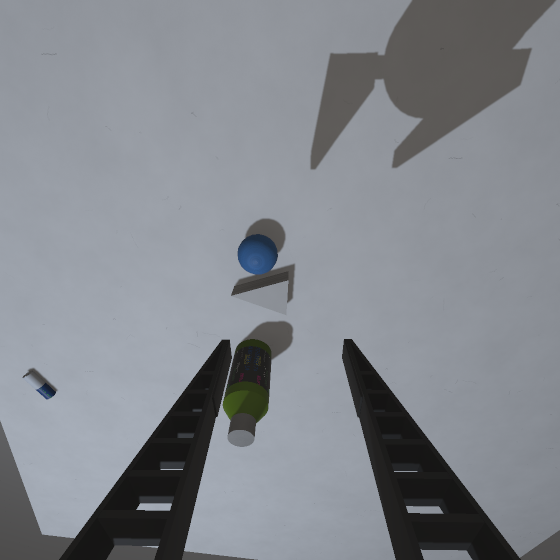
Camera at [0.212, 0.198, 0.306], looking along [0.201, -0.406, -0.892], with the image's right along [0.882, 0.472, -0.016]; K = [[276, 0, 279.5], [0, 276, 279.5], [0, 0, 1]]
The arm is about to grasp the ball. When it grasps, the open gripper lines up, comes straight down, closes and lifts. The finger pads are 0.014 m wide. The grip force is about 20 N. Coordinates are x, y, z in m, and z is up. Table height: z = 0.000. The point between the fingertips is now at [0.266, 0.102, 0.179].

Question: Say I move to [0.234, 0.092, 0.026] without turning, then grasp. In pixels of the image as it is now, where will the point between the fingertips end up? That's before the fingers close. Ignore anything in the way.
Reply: [255, 247]

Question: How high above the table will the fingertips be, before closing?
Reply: 0.026 m

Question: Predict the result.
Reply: It's held firmly, and lifts cleanly.
